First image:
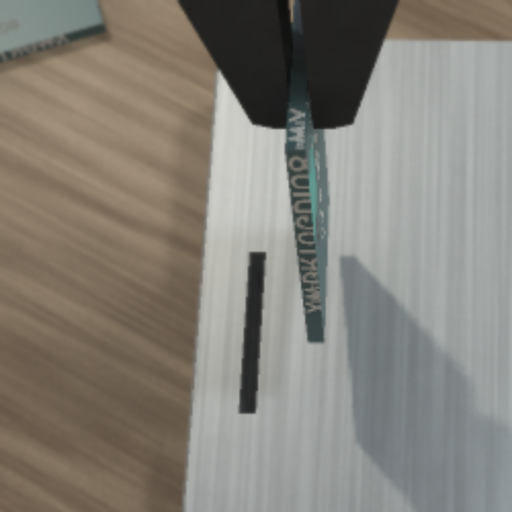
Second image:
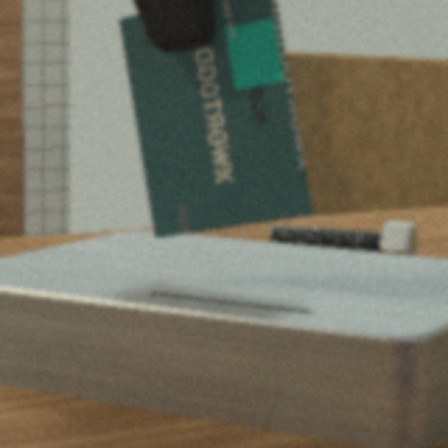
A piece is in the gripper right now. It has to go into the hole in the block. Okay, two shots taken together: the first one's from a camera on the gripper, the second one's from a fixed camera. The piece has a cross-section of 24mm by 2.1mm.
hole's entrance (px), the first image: [252, 331]
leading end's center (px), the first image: [319, 269]
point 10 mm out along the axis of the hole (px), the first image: [241, 297]
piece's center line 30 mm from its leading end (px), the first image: [301, 79]
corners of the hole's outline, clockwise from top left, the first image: [249, 251], [266, 251], [256, 413], [238, 413]
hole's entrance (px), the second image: [229, 302]
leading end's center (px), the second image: [232, 227]
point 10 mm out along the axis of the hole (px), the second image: [230, 227]
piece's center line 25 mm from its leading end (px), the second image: [202, 50]
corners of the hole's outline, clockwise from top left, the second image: [146, 294], [155, 291], [316, 311], [308, 314]
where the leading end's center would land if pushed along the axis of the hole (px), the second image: [231, 287]
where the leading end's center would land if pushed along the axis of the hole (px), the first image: [324, 299]

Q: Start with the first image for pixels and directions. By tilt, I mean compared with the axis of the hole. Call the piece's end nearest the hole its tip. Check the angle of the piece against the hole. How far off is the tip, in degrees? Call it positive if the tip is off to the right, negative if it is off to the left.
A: -4°

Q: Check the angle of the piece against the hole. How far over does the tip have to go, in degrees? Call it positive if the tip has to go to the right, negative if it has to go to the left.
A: +4°

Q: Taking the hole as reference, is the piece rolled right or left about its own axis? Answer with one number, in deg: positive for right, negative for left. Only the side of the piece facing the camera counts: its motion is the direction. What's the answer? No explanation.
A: 2

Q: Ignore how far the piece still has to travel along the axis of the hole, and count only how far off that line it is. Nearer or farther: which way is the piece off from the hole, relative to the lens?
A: Farther

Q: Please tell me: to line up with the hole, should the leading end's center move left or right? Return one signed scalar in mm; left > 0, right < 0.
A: 10.7

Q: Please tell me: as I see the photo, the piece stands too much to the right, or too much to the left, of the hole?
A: Too much to the right

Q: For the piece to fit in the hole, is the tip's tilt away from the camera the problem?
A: No

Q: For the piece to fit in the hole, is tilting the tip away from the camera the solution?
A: Yes

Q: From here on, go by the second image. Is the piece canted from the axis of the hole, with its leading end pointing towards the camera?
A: yes

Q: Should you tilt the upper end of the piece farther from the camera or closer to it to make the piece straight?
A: closer
